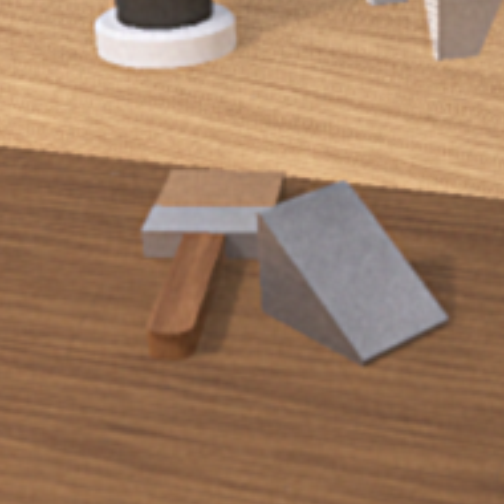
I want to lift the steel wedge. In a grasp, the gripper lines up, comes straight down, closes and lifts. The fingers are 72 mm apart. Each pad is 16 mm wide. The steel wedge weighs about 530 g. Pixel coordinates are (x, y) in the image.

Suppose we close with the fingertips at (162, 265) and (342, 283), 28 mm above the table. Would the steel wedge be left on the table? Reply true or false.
true
